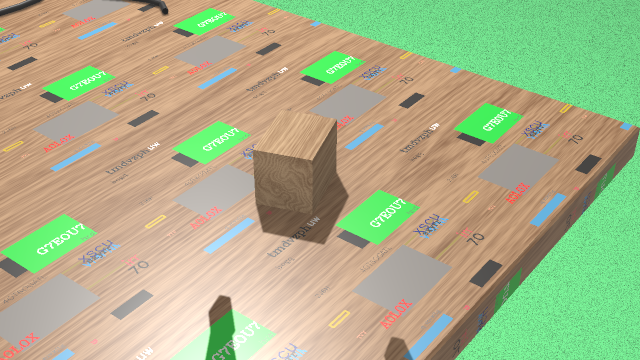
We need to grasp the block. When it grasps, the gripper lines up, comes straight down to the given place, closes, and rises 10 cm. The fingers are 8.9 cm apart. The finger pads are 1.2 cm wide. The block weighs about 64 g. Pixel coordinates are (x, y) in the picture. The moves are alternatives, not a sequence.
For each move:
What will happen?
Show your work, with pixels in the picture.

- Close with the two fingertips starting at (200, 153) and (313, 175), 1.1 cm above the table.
Way in: a finger hits the block at (318, 143).
Answer: A finger hits the block on the way in.

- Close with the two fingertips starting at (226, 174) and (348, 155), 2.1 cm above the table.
Way in: clear.
The fingers overlap it by 2.4 cm from their tips.
Width at the pads: 5.5 cm
Once gripped, the pads press on it about 15° from head-on.
Weight: about 64 g
Center of mass: (296, 160), 0.1 cm horizontally from the middle of where it's gripped
The pads can hold that.
Answer: It's held firmly, and lifts cleanly.

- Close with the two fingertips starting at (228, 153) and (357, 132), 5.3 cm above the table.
Way in: clear.
Between the pads: nothing. They close 0.8 cm short of it.
Answer: The fingers miss it, and close on air.

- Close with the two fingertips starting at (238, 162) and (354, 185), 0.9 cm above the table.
Way in: clear.
The fingers overlap it by 3.7 cm from their tips.
Width at the pads: 4.1 cm
Once gripped, the pads press on it head-on.
Weight: about 64 g
Center of mass: (296, 160), 0.4 cm horizontally from the middle of where it's gripped
The pads can hold that.
Answer: It's held firmly, and lifts cleanly.

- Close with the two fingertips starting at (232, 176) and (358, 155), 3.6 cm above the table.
Way in: clear.
The fingers overlap it by 0.9 cm from their tips.
They meet a corner or a slope.
That's too steep for friction to hold.
Answer: It slips out as the fingers close.

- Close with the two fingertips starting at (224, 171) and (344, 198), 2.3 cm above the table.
Way in: clear.
The fingers overlap it by 2.3 cm from their tips.
Width at the pads: 4.2 cm
Once gripped, the pads press on it head-on.
Weight: about 64 g
Center of mass: (296, 160), 2.8 cm horizontally from the middle of where it's gripped
The pads can hold that.
Answer: It's held firmly, and lifts cleanly.
